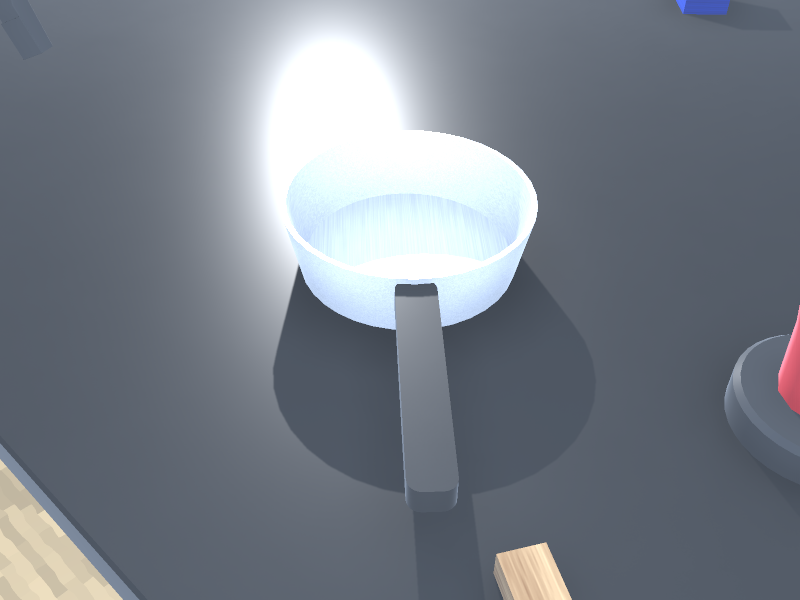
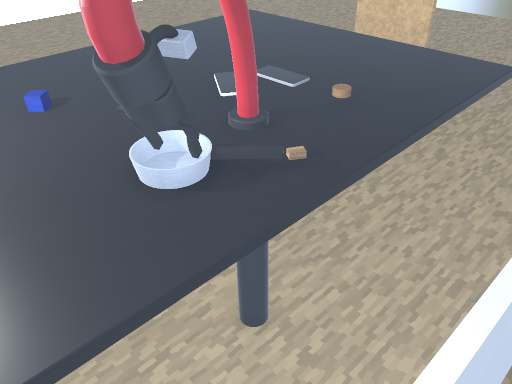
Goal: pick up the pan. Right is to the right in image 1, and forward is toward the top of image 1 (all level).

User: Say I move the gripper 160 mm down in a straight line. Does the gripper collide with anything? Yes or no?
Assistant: Yes
